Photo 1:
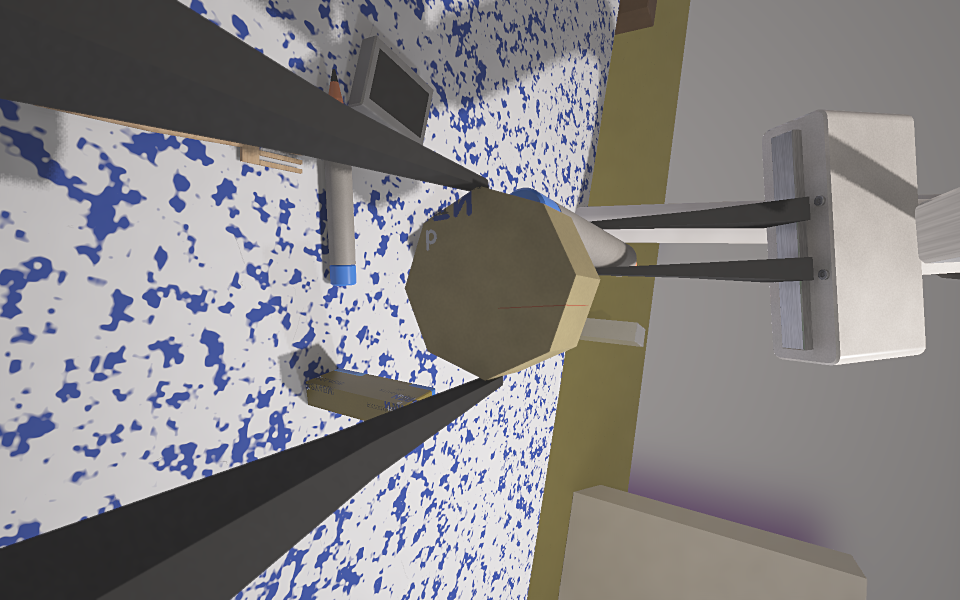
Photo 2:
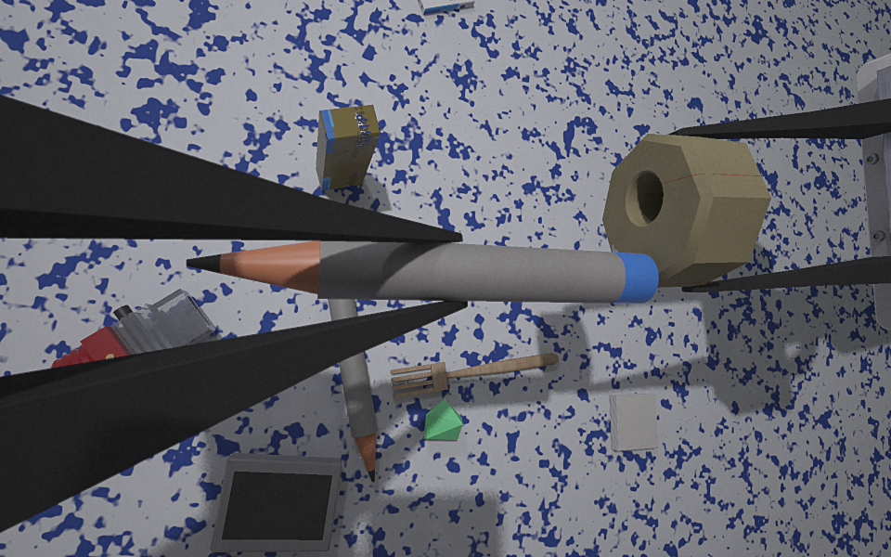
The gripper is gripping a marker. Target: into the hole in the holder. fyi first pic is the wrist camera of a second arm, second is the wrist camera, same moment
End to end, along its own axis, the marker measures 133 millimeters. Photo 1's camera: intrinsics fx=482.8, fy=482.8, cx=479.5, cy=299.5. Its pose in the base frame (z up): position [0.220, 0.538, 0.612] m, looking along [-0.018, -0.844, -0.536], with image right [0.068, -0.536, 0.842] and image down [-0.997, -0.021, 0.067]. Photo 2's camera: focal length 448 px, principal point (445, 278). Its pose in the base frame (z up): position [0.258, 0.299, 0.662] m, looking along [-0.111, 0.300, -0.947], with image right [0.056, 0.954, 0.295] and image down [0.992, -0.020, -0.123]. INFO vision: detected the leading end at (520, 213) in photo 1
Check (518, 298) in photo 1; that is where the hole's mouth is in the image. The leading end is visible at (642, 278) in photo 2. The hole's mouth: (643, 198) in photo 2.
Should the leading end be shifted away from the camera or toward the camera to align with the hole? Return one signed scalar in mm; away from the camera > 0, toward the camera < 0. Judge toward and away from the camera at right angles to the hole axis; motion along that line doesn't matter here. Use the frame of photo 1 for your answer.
-7.0
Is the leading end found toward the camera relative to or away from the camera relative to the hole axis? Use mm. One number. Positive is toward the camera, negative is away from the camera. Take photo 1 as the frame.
-7.0
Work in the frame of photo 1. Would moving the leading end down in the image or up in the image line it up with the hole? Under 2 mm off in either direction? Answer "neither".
down
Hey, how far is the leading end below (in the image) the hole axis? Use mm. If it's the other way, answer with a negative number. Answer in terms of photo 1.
-25.7
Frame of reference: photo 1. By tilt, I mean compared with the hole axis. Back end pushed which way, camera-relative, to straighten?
Away from the camera.
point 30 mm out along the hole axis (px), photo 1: (554, 300)
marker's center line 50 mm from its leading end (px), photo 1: (579, 241)
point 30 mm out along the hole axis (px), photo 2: (562, 197)
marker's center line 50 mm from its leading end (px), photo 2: (504, 273)
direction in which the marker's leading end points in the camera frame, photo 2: [0.95, 0.03, 0.30]
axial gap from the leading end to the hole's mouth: 1.9 mm
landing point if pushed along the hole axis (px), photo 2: (647, 278)
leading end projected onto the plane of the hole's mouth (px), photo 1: (517, 211)
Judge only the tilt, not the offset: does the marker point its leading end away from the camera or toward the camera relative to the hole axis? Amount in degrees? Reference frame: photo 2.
away, 2.5 degrees
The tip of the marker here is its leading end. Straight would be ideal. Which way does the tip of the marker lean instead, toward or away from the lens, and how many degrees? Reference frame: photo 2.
Away from the lens, 2.5°
